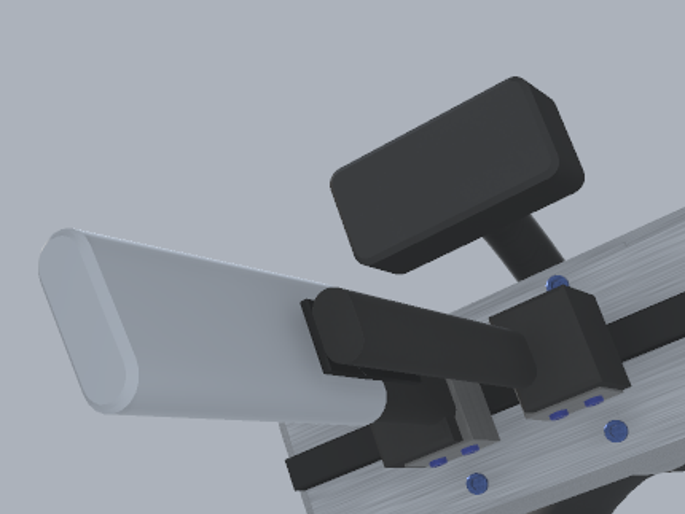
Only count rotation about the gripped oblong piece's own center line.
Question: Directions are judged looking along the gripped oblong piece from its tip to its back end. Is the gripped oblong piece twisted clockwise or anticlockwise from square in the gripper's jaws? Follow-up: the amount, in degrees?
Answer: Anticlockwise, 6.9 degrees
